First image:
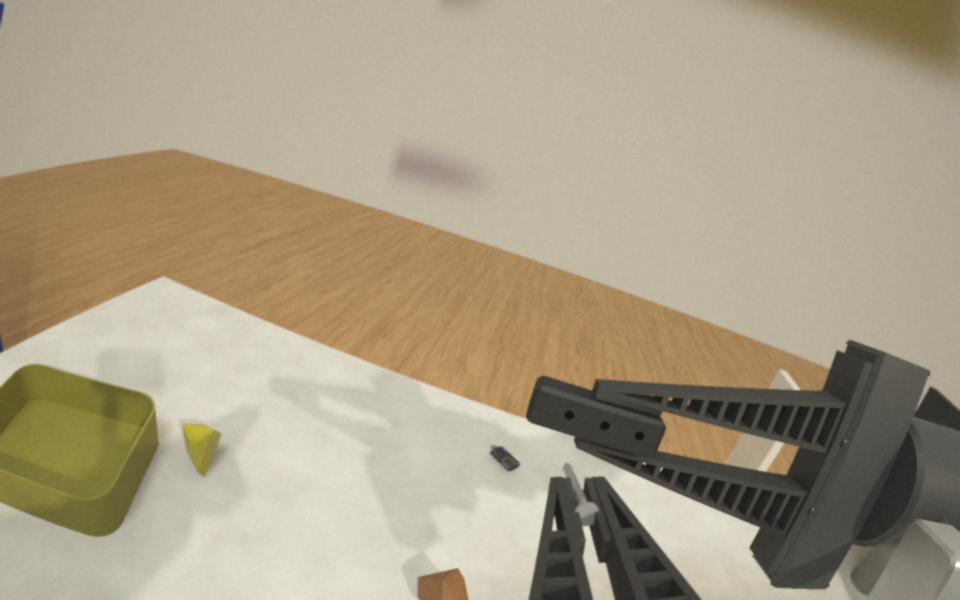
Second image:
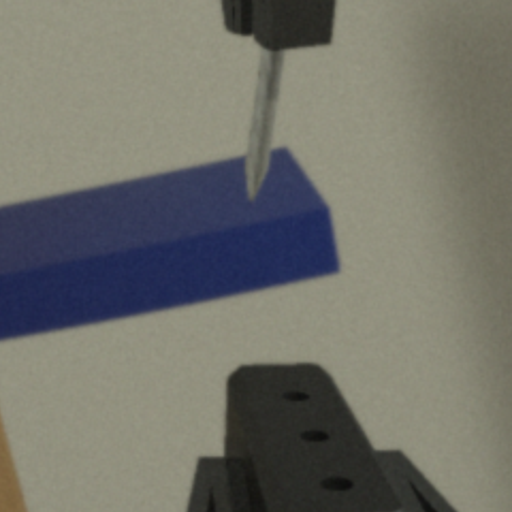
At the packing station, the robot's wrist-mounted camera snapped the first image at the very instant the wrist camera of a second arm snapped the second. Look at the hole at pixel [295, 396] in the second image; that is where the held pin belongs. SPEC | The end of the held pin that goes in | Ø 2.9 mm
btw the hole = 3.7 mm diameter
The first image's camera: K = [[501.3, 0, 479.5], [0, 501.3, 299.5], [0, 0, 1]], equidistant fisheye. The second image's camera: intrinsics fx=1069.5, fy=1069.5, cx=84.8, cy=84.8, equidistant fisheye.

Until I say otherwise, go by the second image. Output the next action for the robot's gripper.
Tilt the held pin's rear end 7° left and 6° to the far side, pivoting on its leading end. Shift the held pin 0.68 cm right and 0.23 cm to the far side. Then push it straight in.
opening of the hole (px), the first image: (569, 415)
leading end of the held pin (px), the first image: (565, 463)
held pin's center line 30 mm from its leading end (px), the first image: (581, 501)
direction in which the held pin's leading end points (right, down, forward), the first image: [0.02, -0.03, 1.00]
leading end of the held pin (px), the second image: (251, 200)
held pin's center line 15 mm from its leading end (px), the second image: (268, 84)
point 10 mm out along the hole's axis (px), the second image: (299, 325)
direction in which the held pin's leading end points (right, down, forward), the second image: [-0.11, 0.98, 0.19]
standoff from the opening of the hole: 2.69 cm
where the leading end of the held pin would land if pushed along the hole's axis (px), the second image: (244, 400)
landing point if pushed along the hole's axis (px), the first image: (566, 433)
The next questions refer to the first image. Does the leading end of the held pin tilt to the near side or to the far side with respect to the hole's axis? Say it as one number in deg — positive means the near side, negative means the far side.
-4
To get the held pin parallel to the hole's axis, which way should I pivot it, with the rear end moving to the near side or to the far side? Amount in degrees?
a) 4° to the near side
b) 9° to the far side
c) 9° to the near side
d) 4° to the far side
d
